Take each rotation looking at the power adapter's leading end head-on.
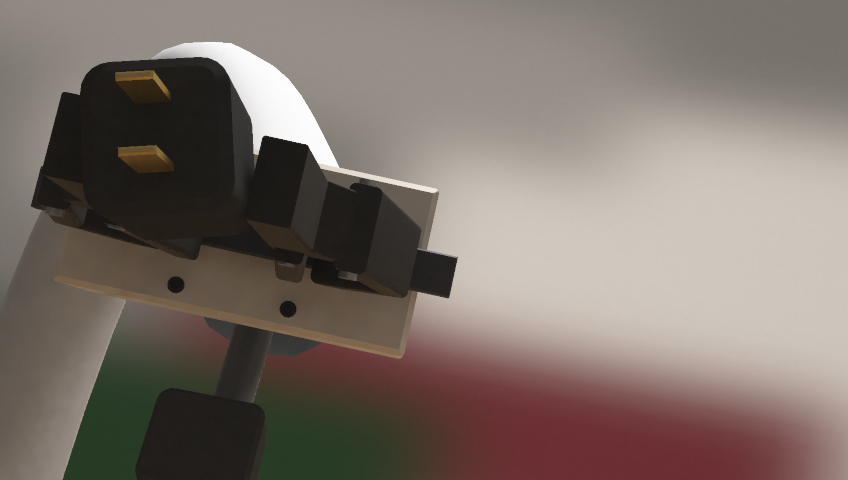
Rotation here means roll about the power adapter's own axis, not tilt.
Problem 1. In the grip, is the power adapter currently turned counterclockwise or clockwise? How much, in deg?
Counterclockwise, 16°
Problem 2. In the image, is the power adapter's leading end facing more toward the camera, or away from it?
Toward
